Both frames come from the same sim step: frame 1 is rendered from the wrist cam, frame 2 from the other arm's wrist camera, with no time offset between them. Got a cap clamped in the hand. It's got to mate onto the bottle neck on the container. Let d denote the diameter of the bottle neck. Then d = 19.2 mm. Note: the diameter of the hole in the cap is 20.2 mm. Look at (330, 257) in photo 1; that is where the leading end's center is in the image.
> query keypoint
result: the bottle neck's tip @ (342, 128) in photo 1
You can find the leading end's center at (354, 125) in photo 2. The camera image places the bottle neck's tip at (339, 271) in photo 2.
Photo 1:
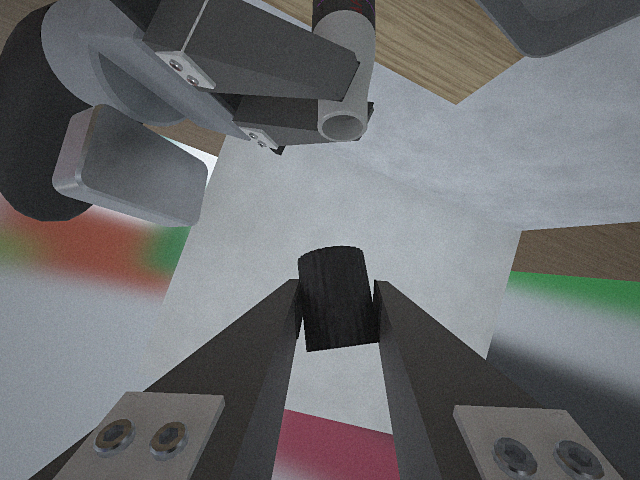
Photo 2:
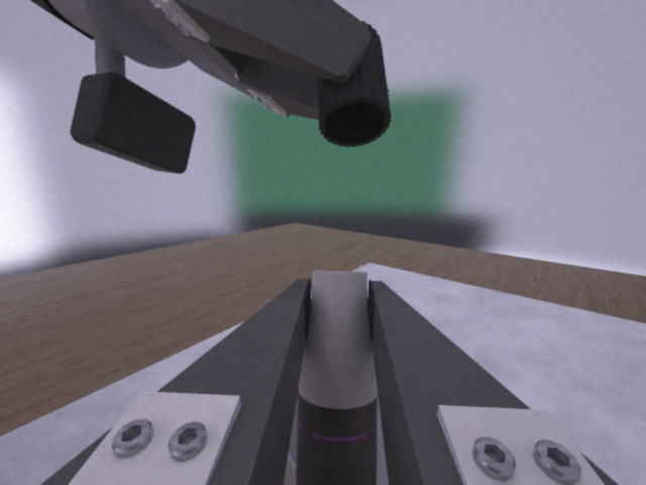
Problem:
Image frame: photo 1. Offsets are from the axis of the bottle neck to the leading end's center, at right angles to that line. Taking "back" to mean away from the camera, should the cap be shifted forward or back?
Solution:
forward

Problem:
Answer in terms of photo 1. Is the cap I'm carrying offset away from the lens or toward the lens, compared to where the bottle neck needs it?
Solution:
It's offset away from the lens.

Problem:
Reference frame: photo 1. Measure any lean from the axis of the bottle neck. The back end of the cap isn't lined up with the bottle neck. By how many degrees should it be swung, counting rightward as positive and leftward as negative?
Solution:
-9°

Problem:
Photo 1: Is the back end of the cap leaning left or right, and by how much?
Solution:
Right, 9°

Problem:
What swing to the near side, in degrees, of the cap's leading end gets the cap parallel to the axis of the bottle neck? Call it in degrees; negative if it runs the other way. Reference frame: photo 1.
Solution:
8

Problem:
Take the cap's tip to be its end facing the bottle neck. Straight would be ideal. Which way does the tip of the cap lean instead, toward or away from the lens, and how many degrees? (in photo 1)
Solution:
Away from the lens, 8°
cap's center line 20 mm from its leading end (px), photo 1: (338, 312)
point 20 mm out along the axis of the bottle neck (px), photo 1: (341, 176)
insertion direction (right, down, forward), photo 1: [0.02, -0.98, 0.21]
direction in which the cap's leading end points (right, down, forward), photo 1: [-0.13, -0.93, 0.35]
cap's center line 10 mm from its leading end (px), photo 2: (352, 100)
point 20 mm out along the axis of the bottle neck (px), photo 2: (341, 214)
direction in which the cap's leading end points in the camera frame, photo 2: [0.05, 0.96, -0.27]
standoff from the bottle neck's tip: 49.5 mm
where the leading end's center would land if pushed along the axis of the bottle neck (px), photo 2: (352, 271)
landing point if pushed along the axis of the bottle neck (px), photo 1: (332, 137)
